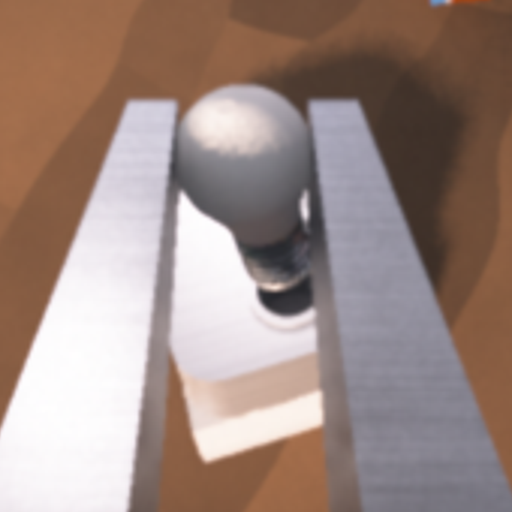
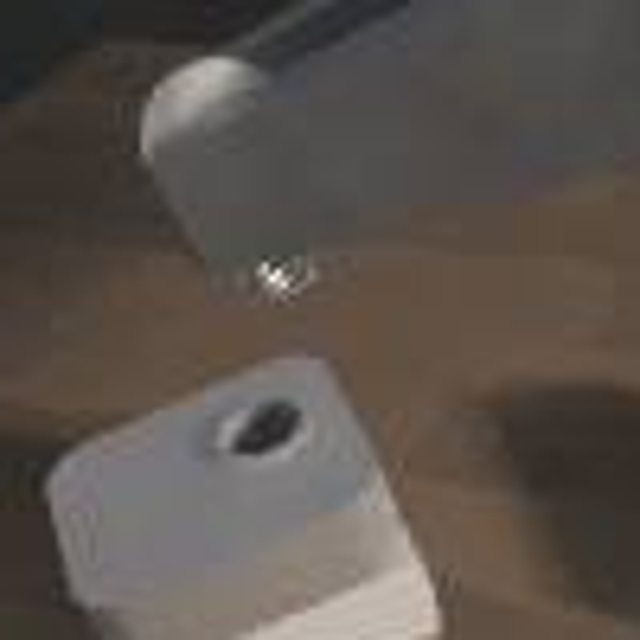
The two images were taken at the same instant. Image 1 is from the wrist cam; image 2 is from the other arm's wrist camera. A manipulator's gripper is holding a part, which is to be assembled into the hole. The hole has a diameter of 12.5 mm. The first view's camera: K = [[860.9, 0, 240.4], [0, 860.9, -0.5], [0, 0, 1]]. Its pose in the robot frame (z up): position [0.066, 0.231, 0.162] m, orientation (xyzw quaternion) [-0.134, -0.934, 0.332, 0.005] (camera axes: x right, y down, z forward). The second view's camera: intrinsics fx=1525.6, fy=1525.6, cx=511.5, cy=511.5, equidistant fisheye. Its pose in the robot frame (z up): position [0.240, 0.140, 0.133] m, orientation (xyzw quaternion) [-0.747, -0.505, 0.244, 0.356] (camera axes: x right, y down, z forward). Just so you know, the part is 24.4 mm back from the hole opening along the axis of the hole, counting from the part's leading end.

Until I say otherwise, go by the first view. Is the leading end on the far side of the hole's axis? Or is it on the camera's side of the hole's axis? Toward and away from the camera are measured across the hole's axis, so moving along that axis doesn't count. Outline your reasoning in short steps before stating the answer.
The first view: leading end at (280, 259), hole at (288, 287)
The second view: leading end at (278, 274), hole at (261, 427)
Let g be the gap along the axis, d the offset away from the first view's camera, and s the offset to the right in the first view
s ≈ -0.6 mm
In the first view it looks 4.4 mm out along the axis: 0.54 g + 0.84 d = 4.4
In the second view it looks 18.7 mm out along the axis: 0.81 g + 0.06 d + 0.59 s = 18.7
Solving: g = 24.3 mm, d = -10.4 mm
Answer: camera's side
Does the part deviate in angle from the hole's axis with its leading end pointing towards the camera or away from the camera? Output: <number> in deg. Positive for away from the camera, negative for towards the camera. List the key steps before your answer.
Leading end at (280, 259)
30 mm back along its center line: (234, 131)
If it were straight, that would be at (256, 133)
The difference has a component of 7.0 px away from the camera
At about 5.32 px/mm, that's 7.0 / 5.32 = 1.3 mm
Its rear end leans asin(1.3 / 30) = 2° that way, so its leading end points towards the camera
Answer: -2
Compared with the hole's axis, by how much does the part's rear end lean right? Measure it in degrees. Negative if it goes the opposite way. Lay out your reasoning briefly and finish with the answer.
Leading end at (280, 259)
30 mm back along its center line: (234, 131)
If it were straight, that would be at (256, 133)
The difference has a component of 21.6 px left
At about 7.16 px/mm, that's 21.6 / 7.16 = 3.0 mm
Its rear end leans asin(3.0 / 30) = 6° that way, so its leading end points right
Answer: -6
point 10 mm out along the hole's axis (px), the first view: (282, 255)
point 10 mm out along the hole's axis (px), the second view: (240, 376)
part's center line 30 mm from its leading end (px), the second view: (203, 105)
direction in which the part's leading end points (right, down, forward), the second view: [0.22, 0.62, 0.75]
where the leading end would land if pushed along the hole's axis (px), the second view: (327, 406)
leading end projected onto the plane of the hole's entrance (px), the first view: (294, 338)
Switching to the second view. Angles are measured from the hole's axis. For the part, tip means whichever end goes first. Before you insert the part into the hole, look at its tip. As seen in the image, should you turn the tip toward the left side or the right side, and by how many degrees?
The left side, 3 degrees
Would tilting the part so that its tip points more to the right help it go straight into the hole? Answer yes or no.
no
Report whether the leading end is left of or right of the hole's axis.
right
